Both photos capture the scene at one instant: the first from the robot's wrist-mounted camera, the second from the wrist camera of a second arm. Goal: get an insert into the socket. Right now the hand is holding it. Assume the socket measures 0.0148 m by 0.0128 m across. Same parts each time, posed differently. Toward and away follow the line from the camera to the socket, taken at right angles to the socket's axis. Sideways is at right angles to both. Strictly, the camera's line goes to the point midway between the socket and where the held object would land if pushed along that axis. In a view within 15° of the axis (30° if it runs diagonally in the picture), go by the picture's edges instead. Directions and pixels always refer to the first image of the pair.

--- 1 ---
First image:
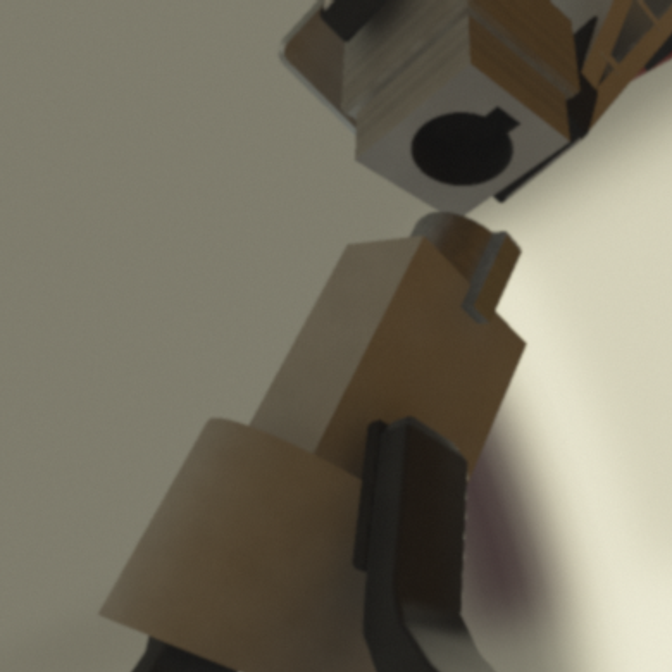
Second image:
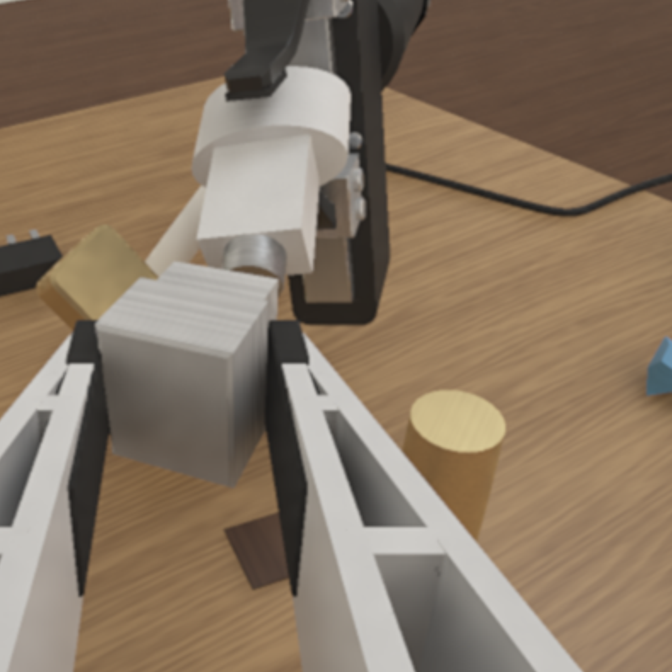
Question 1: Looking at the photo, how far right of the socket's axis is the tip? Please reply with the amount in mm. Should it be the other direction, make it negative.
-0.1
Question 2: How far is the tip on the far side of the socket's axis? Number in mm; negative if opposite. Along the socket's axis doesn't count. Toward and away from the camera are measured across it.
-2.2
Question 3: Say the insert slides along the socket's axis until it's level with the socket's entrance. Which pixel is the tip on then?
x=461, y=138

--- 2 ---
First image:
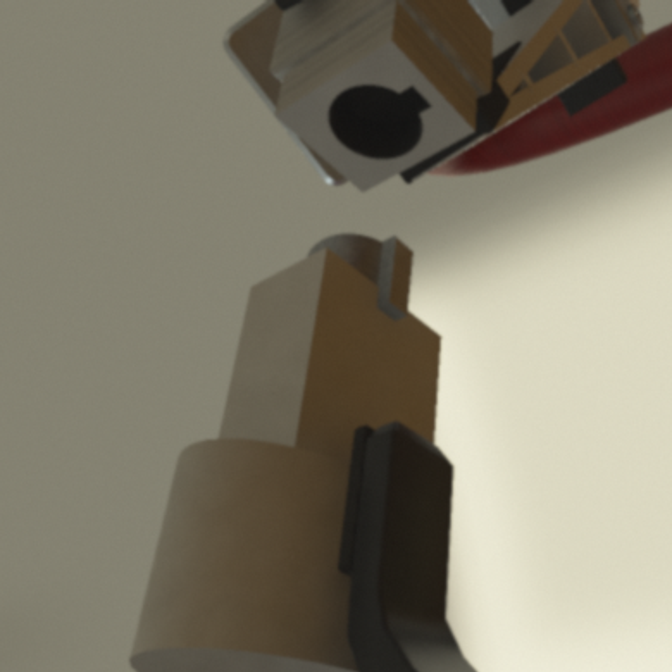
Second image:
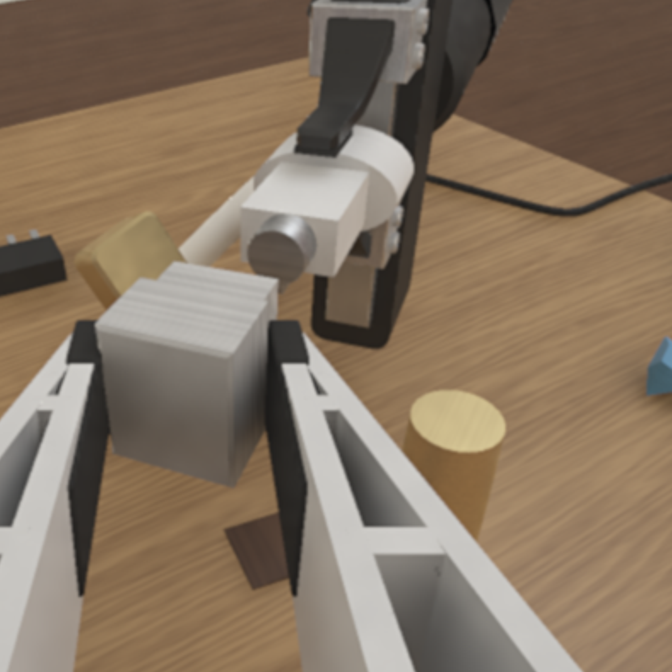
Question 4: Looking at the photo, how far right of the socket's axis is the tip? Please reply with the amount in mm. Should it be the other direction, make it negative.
0.0
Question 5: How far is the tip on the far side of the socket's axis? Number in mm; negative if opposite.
0.0
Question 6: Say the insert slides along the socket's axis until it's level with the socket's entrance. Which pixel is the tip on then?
x=375, y=123

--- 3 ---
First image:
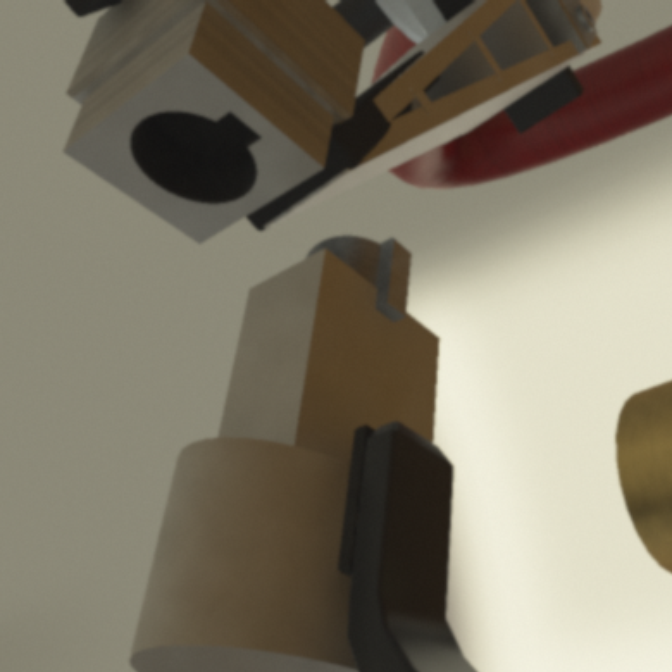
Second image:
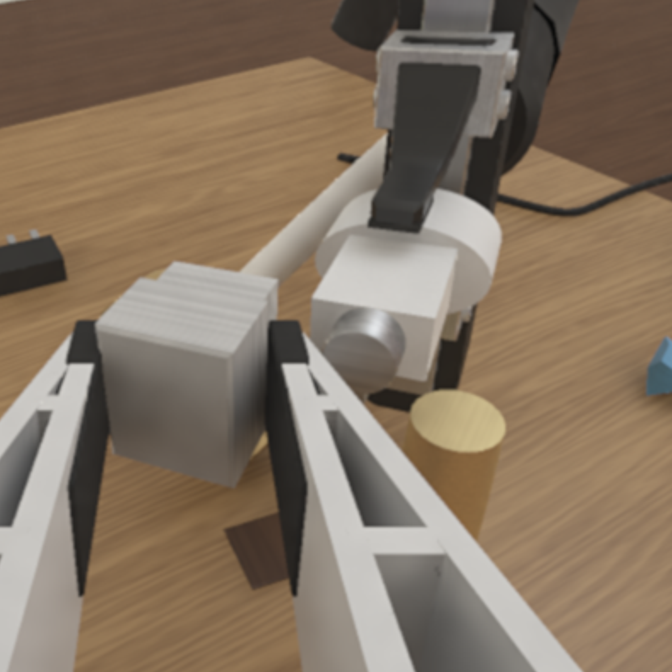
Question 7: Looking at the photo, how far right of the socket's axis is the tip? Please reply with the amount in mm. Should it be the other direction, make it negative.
20.2
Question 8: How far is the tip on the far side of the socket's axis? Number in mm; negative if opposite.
10.7
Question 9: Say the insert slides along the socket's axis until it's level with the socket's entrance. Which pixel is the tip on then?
x=355, y=264

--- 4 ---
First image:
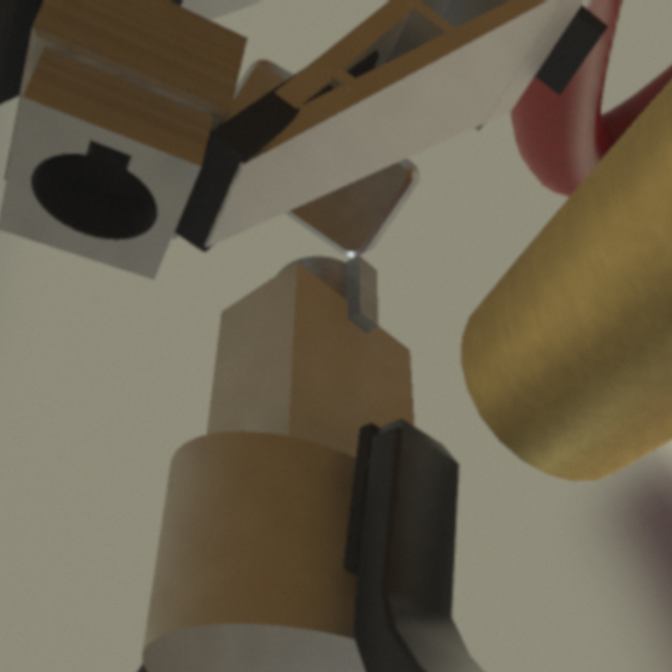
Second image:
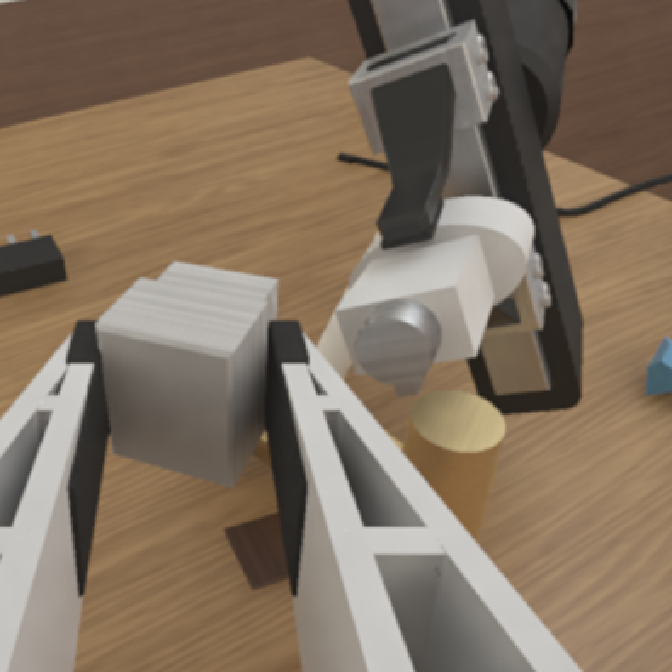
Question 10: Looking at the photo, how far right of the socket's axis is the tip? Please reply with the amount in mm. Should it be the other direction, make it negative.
27.4
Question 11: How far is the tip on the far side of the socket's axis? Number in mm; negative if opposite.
4.7
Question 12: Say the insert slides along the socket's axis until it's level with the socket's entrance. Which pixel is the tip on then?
x=321, y=283

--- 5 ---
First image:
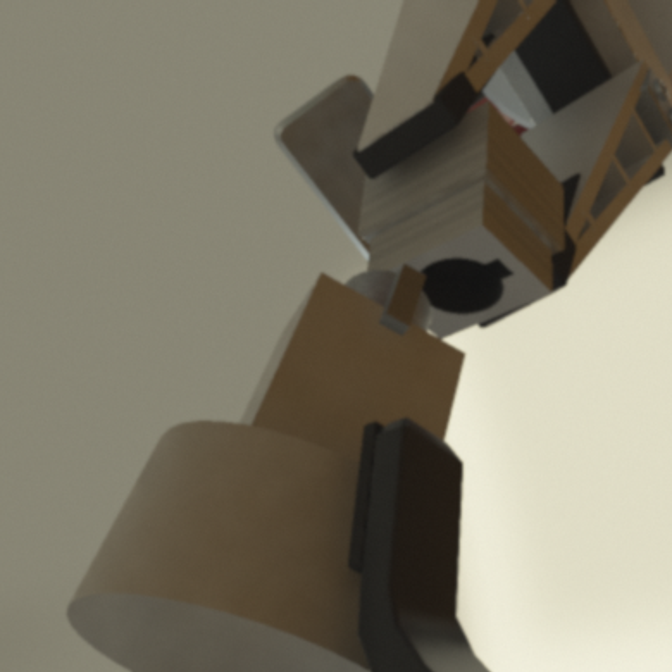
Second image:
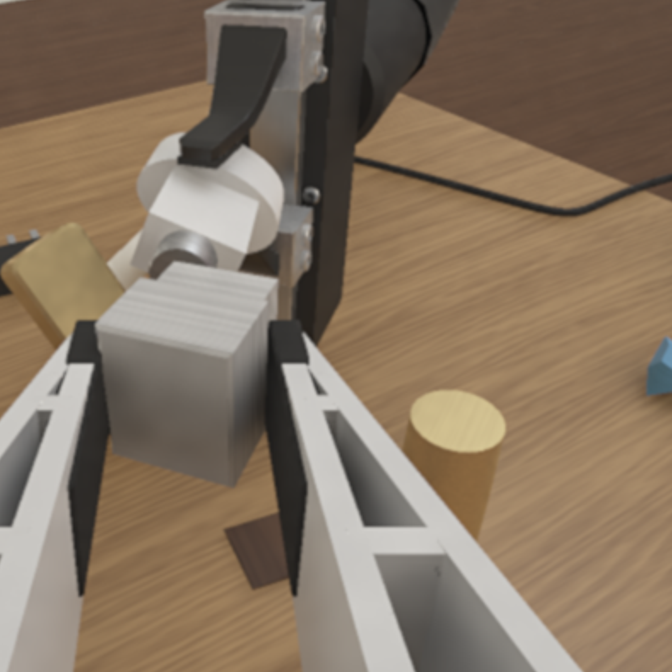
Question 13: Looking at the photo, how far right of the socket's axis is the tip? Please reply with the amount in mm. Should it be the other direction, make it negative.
-10.0
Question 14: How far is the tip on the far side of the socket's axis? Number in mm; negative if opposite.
-10.4
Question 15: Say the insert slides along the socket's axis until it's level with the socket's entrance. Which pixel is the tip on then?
x=394, y=233

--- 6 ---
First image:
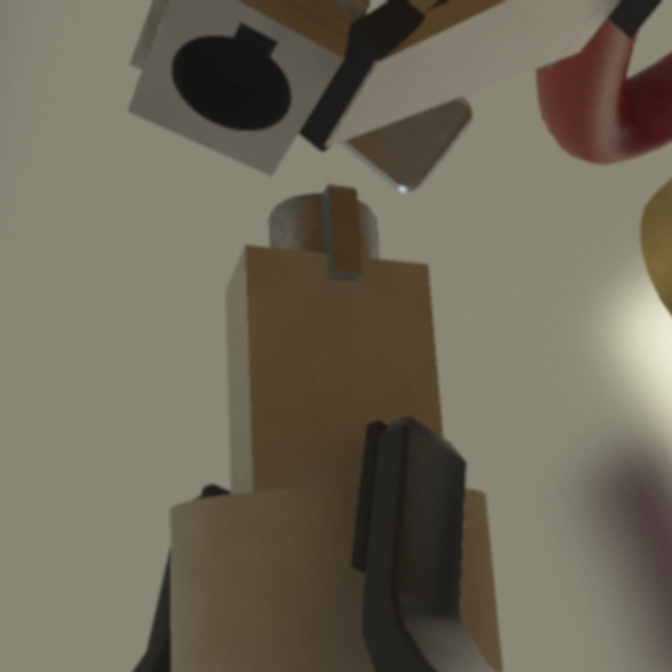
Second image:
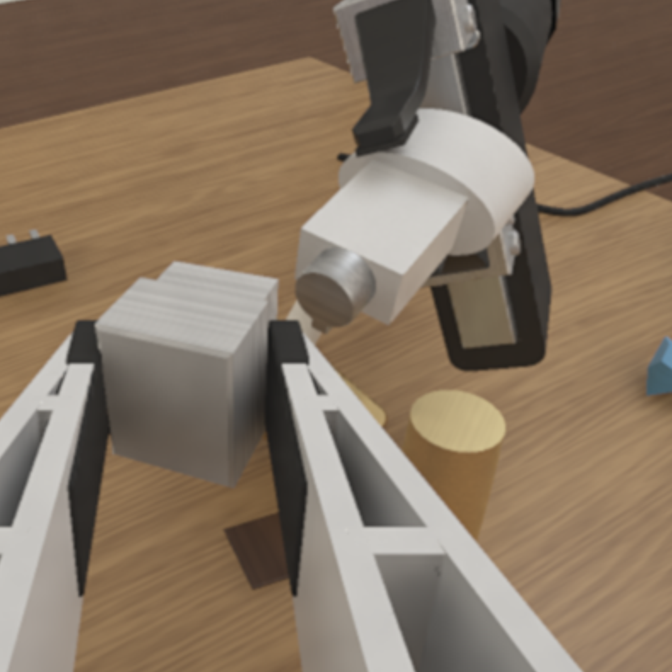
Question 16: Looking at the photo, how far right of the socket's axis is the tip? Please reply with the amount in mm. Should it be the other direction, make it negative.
12.9
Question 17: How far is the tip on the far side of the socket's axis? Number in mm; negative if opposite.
3.8
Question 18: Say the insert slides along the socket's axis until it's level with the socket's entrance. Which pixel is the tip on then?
x=335, y=142
